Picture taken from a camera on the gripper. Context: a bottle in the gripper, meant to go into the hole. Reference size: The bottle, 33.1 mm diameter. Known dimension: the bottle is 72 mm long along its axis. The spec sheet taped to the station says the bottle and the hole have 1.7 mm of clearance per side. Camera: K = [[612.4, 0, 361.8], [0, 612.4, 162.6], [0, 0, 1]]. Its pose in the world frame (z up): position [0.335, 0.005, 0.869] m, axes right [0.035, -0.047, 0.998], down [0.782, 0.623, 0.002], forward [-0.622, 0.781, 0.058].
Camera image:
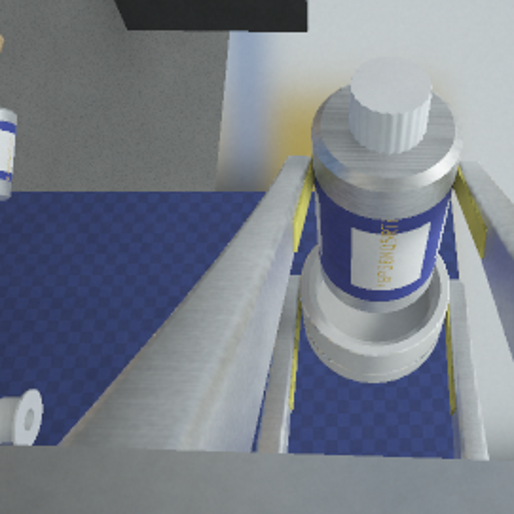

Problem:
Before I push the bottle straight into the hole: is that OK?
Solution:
Yes. It's lined up and straight, so push it straight in.
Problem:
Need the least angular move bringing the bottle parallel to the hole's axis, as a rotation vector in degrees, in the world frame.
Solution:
[0, 0, 0]
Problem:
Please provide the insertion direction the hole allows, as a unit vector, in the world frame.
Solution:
[0.00, 1.00, 0.03]
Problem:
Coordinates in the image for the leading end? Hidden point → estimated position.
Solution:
x=376, y=263
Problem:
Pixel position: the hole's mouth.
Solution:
x=375, y=282
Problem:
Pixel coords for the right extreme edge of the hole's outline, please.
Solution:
x=434, y=287
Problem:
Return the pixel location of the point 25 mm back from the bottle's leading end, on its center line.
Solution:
x=380, y=215
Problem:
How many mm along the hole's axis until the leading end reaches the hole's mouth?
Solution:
11.8 mm
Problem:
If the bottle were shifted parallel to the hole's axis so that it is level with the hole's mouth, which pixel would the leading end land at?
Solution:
x=375, y=282
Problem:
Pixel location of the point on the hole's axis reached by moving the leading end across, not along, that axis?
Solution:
x=376, y=263
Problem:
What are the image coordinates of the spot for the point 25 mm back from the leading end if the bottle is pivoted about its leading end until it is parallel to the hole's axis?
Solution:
x=380, y=215
